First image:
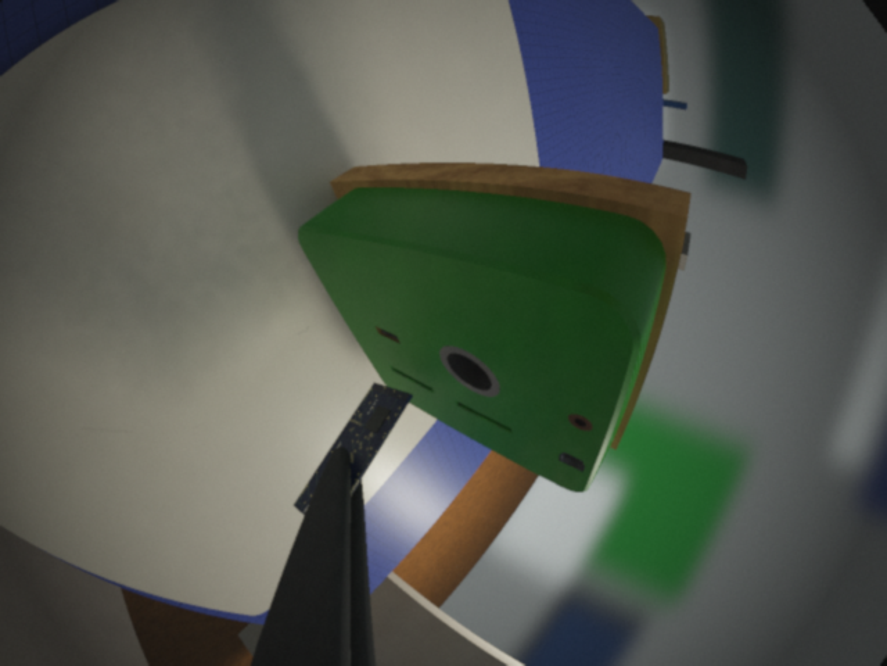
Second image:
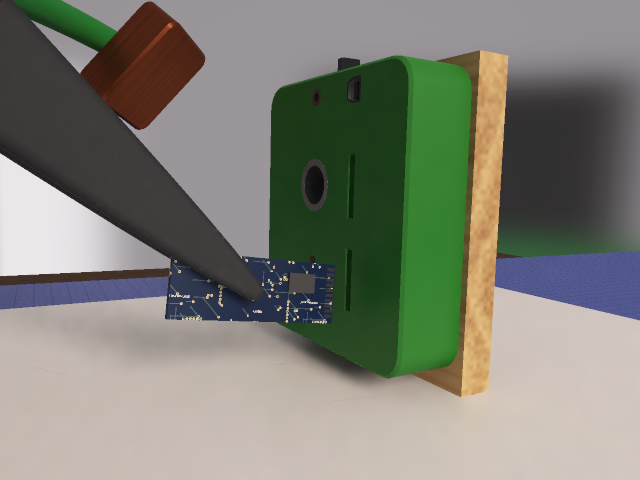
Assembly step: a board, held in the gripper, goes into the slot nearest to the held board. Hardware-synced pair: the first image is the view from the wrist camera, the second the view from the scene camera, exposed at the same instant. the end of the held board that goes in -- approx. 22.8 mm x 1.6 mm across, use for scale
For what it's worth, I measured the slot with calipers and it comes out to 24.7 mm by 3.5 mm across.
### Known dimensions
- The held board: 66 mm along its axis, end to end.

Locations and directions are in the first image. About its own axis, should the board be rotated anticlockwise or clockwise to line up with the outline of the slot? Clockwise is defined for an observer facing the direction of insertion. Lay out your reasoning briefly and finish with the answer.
Across its leading end, its midline runs from [375, 382] to [412, 394]
Matched to the slot, that would run from [373, 381] to [413, 396]
So it's rolled about 7° anticlockwise
Answer: Clockwise

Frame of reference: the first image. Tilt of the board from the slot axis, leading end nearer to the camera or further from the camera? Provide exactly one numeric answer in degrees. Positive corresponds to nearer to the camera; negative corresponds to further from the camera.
-3

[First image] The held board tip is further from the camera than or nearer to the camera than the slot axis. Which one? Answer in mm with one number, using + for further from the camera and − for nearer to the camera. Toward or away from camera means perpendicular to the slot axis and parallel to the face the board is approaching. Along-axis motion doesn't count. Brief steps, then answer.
The first image: leading end at [392, 388], slot at [411, 379]
The second image: leading end at [332, 294], slot at [347, 280]
Let g be the gap along the axis, d the offset away from the first image's camera, and s the offset to the right in the first image
s ≈ -3.2 mm
In the first image it looks 8.3 mm out along the axis: 0.96 g + 0.29 d = 8.3
In the second image it looks 4.9 mm across the axis (down is positive): 0.77 d - 0.63 s = 4.9
Solving: g = 7.5 mm, d = 3.7 mm
Answer: 3.7

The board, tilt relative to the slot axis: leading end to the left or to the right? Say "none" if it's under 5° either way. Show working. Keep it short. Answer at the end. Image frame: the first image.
Leading end at [392, 388]
30 mm back along its center line: [355, 446]
If it were straight, that would be at [346, 440]
The difference has a component of 10.3 px to the right
At about 2.44 px/mm, that's 10.3 / 2.44 = 4.2 mm
Its back end leans asin(4.2 / 30) = 8° that way, so its leading end points to the left
Answer: Left
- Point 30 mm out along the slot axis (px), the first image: [365, 431]
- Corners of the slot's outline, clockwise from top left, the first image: [390, 366], [431, 388], [433, 392], [393, 370]
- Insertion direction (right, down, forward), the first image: [0.61, -0.69, 0.40]
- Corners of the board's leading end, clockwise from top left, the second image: [333, 265], [336, 265], [331, 323], [329, 323]
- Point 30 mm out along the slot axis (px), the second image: [280, 286]
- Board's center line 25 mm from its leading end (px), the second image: [277, 290]
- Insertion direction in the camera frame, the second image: [0.86, -0.03, 0.51]
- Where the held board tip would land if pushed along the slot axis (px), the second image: [348, 292]
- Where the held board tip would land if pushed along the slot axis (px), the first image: [404, 376]

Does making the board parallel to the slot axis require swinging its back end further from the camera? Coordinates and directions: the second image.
Yes

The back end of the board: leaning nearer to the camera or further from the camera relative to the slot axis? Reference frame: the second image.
Nearer

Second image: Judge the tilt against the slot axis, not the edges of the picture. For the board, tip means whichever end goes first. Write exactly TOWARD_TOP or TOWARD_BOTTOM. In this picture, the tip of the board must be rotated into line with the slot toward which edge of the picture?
TOWARD_TOP
